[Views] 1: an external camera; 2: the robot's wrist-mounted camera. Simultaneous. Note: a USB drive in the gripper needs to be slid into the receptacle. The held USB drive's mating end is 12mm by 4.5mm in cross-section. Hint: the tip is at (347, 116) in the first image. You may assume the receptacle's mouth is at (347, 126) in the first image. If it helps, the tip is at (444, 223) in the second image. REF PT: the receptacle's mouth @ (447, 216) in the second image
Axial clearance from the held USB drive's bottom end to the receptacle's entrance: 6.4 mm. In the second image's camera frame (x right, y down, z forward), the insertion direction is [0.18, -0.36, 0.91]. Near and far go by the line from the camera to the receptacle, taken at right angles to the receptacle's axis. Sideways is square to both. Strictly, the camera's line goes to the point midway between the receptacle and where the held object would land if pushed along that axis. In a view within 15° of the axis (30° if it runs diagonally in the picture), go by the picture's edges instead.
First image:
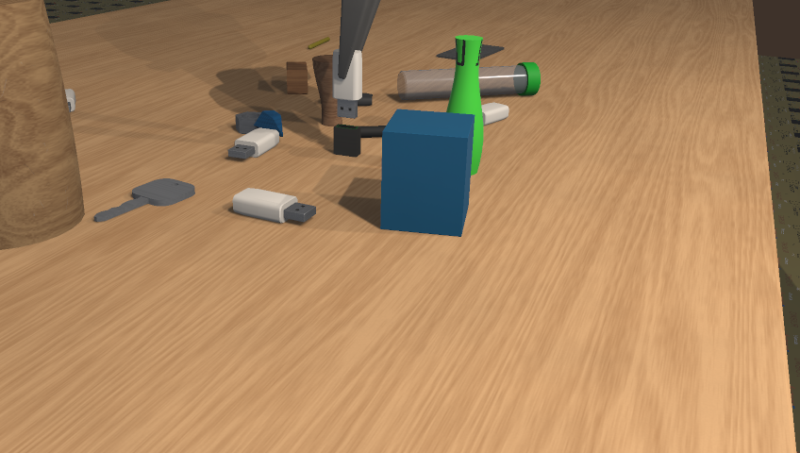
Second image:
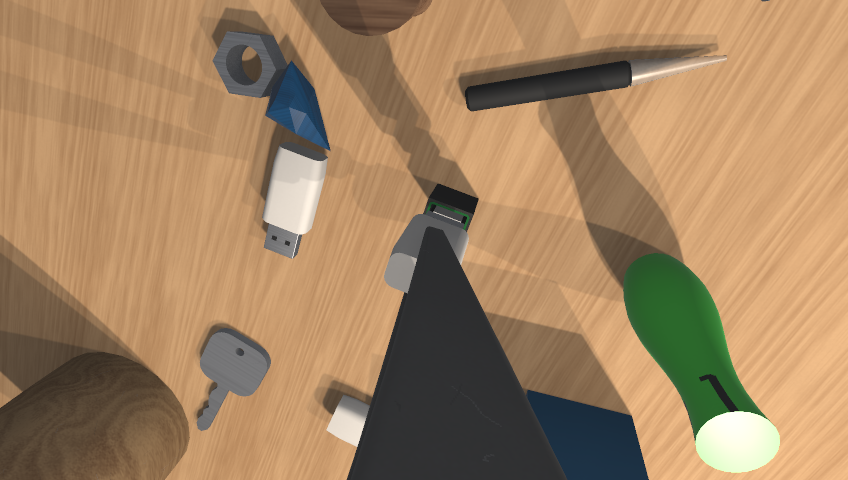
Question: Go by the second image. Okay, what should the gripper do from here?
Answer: It's lined up and straight, so slide it straight in.
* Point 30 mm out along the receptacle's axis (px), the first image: (347, 79)
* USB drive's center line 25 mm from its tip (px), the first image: (347, 77)
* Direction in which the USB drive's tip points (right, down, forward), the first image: [-0.03, 0.92, 0.40]
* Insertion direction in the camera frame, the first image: [-0.03, 0.91, 0.40]
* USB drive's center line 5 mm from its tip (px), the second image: (441, 228)
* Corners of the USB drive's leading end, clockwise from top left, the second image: (428, 209), (464, 223), (459, 236), (423, 222)
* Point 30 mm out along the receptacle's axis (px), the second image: (430, 251)
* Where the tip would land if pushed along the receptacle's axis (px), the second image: (447, 216)
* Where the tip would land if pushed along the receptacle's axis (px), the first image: (347, 126)

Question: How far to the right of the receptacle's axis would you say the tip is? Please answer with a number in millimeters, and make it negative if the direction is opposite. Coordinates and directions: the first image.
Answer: 0
